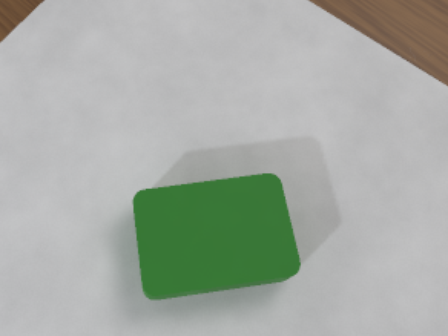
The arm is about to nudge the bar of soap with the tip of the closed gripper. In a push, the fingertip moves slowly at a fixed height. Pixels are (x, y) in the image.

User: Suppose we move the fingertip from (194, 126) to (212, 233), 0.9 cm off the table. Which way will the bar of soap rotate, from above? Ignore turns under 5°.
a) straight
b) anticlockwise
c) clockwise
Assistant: a
